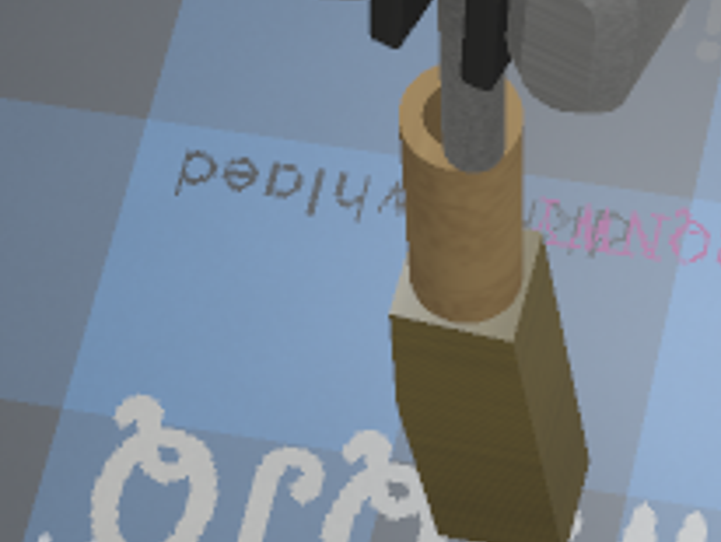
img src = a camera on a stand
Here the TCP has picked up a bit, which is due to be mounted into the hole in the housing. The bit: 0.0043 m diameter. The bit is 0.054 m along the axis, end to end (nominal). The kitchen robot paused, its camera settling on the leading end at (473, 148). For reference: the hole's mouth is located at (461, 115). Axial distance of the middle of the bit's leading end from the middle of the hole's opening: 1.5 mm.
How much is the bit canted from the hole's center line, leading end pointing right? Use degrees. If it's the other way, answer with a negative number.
0
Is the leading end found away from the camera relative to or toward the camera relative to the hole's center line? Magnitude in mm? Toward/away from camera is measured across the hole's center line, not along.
Toward, 3.5 mm
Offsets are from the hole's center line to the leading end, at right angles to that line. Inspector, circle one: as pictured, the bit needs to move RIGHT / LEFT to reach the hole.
Left
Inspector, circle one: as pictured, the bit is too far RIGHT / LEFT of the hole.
Right
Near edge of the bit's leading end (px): (474, 170)
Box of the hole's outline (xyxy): [422, 82, 499, 149]
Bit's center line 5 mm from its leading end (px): (473, 111)
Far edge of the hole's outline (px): (460, 81)
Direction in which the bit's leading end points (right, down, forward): [-0.08, 0.37, 0.92]
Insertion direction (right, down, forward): [-0.08, 0.36, 0.93]
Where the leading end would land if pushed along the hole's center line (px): (474, 159)
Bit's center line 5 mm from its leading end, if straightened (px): (472, 112)
